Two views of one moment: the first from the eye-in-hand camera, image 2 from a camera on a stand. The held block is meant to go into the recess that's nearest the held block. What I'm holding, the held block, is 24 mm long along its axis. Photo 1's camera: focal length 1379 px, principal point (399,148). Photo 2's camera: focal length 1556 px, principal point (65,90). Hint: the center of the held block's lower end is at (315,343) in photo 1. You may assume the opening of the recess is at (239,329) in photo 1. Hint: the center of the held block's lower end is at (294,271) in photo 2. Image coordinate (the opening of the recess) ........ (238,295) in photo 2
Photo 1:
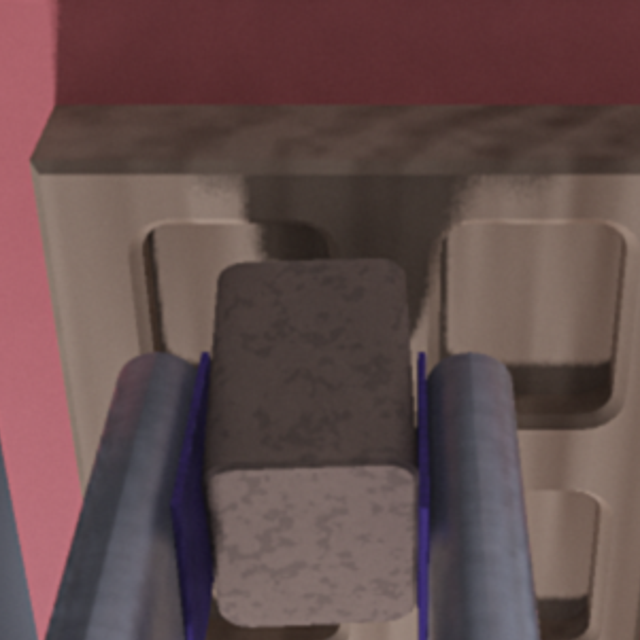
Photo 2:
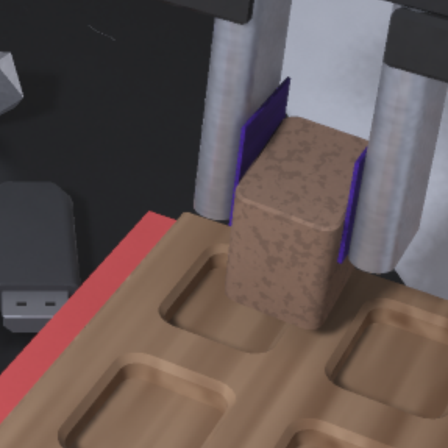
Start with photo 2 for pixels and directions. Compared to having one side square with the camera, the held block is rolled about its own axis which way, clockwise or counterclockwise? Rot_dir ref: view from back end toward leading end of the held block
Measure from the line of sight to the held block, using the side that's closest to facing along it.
clockwise

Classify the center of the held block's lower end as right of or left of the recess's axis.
right

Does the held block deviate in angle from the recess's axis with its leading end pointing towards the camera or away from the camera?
away

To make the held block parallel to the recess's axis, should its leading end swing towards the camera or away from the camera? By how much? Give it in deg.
towards, 10 degrees
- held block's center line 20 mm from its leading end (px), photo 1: (314,515)
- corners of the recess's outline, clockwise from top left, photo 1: (137,229), (327,229), (333,421), (159,421)
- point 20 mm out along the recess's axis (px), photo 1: (217,465)
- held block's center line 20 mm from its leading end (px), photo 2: (307,185)
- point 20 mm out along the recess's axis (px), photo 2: (251,199)
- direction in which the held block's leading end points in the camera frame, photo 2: [-0.01, 0.77, 0.64]
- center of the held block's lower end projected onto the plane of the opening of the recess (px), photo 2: (289,301)
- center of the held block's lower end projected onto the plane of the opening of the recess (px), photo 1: (318,303)
